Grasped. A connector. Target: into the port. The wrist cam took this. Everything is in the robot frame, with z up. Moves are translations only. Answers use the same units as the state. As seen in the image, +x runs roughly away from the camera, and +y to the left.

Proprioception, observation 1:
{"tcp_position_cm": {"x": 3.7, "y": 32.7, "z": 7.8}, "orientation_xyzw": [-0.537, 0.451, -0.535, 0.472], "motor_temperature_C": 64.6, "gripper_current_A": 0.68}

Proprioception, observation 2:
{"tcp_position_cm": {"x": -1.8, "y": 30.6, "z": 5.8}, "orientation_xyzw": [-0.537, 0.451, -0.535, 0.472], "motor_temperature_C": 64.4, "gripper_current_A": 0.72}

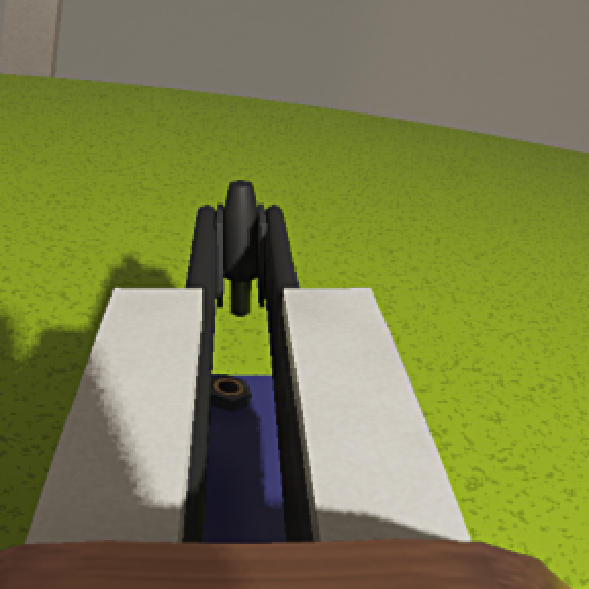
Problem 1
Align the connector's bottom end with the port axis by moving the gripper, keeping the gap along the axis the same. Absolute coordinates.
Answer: {"x": -2.3, "y": 30.6, "z": 5.8}
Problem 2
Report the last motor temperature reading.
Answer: 64.4 C
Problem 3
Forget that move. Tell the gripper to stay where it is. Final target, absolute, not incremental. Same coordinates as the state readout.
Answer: {"x": -1.8, "y": 30.6, "z": 5.8}
